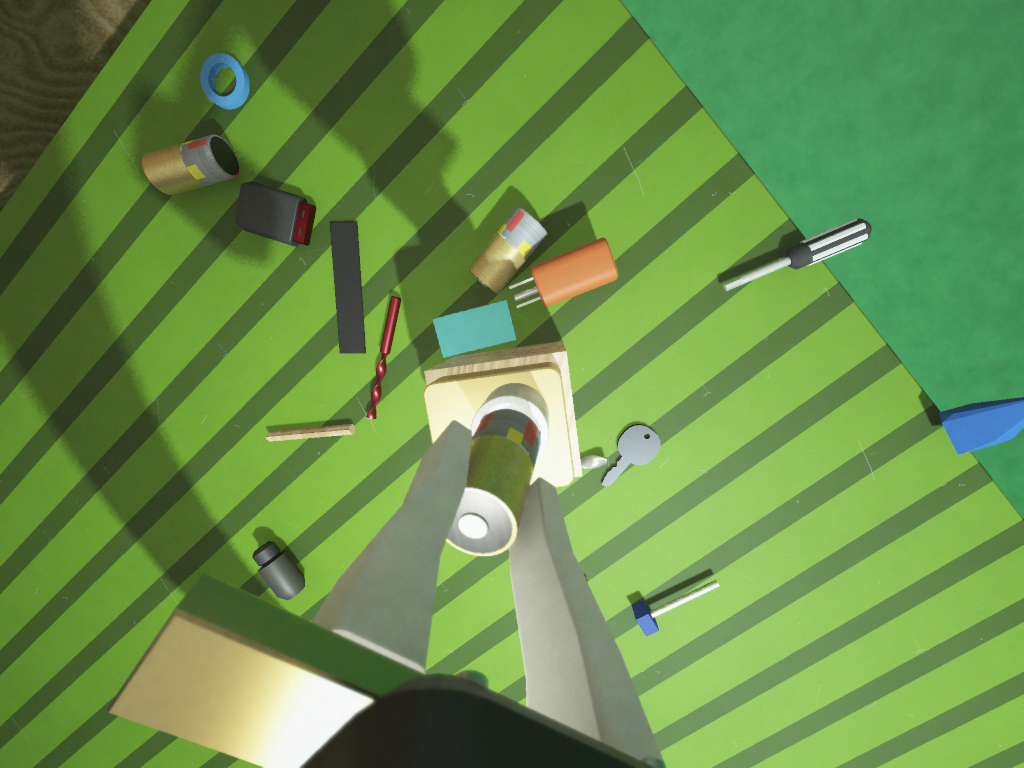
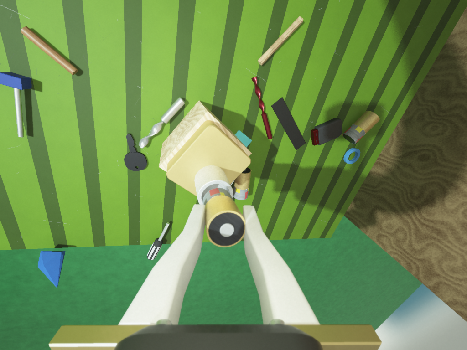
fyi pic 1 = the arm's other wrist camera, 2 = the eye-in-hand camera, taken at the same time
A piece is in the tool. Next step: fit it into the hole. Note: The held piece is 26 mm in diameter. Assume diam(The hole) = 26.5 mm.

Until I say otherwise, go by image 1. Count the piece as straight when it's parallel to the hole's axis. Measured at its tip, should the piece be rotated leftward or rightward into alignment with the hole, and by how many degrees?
Leftward, 2°
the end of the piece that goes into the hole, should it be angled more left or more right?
left
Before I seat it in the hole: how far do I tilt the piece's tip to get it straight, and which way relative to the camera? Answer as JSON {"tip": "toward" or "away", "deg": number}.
{"tip": "away", "deg": 16}
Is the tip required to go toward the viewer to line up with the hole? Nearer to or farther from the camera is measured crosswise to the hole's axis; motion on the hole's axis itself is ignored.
no
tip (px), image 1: [509, 437]
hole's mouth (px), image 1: [509, 434]
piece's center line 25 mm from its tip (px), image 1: [494, 473]
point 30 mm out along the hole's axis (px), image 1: [500, 458]
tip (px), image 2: [217, 201]
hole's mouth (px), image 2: [215, 196]
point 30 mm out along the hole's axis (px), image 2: [222, 217]
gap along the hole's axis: 7 mm
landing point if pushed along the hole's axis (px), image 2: [215, 197]
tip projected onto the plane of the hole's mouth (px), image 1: [510, 432]
